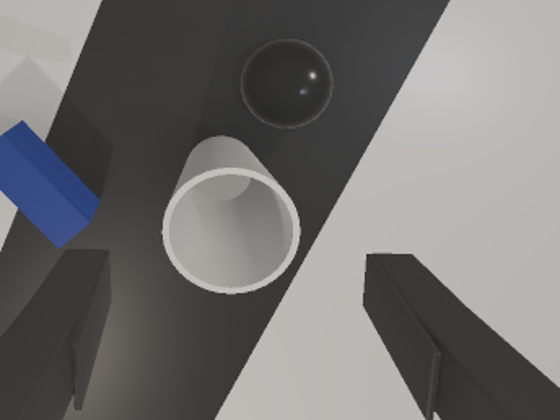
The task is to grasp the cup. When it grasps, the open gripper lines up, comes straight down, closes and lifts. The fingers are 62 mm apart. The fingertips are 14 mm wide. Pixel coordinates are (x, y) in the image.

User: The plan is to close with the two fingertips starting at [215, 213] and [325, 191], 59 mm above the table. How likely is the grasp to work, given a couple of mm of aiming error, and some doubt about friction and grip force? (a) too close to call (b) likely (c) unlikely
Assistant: b
